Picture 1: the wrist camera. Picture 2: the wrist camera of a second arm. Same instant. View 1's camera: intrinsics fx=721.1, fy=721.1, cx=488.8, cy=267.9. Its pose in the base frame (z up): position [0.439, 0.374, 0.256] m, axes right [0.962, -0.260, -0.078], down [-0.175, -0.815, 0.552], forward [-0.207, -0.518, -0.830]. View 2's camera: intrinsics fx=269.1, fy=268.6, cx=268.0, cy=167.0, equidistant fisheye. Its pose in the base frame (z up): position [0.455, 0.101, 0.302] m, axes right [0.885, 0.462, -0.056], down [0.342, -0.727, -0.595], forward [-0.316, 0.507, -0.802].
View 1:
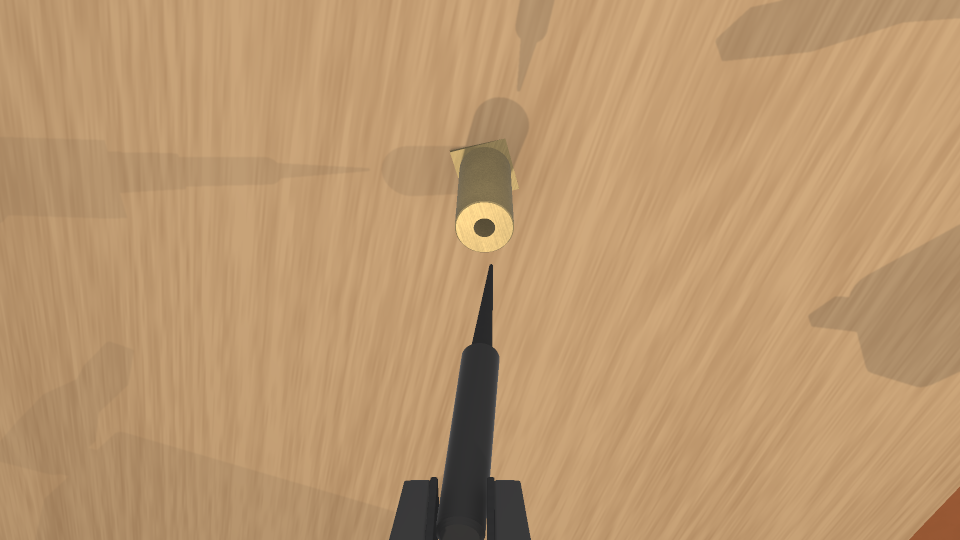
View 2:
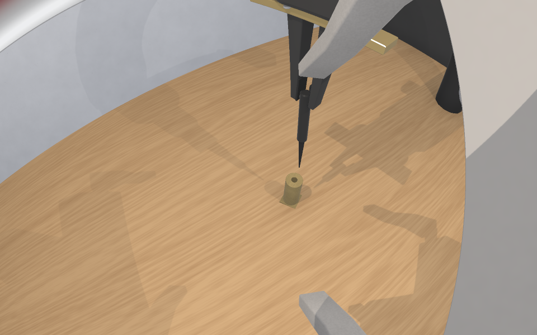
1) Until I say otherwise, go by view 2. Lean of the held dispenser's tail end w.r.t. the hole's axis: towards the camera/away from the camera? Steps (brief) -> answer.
Leading end at (299, 167)
50 mm back along its center line: (302, 134)
If it were straight, that would be at (305, 136)
The difference has a component of 1.4 px away from the camera
At about 0.81 px/mm, that's 1.4 / 0.81 = 1.7 mm
Its tail end leans asin(1.7 / 50) = 2° that way, so its leading end points towards the camera
=> Away
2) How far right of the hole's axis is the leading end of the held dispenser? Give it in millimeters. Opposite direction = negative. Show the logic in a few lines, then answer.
Leading end at (299, 167), hole at (294, 179)
Gap along the axis ≈ 26.2 mm
Pushed straight in, it lands at (296, 180)
Its miss has a component of 2.3 px right
Scale that way ≈ 0.87 px/mm
Offset = 2.3 / 0.87 = 2.6 mm
=> 2.6
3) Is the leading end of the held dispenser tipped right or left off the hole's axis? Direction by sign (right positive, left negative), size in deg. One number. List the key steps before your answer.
Leading end at (299, 167)
50 mm back along its center line: (302, 134)
If it were straight, that would be at (305, 136)
The difference has a component of 2.9 px left
At about 1.09 px/mm, that's 2.9 / 1.09 = 2.7 mm
Its tail end leans asin(2.7 / 50) = 3° that way, so its leading end points right
=> 3
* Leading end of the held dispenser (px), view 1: (491, 265)
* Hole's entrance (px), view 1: (484, 227)
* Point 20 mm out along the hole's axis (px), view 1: (484, 258)
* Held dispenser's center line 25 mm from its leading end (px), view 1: (485, 313)
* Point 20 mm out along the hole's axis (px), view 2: (296, 170)
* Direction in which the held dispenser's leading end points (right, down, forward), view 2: [0.03, 0.60, 0.80]
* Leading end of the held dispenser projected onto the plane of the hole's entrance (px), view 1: (491, 224)
